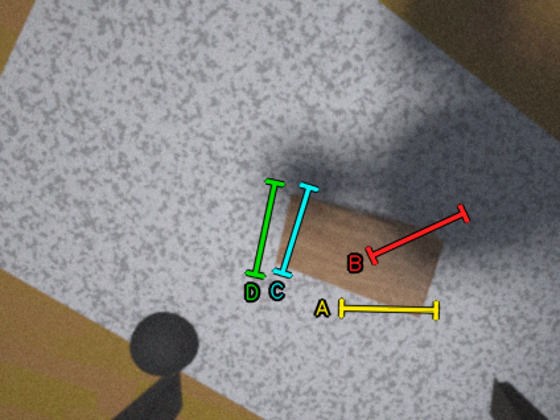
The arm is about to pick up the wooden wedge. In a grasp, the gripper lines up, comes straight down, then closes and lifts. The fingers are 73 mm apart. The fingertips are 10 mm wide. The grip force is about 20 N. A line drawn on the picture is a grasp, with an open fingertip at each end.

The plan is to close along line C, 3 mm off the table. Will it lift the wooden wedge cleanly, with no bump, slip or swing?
Yes.
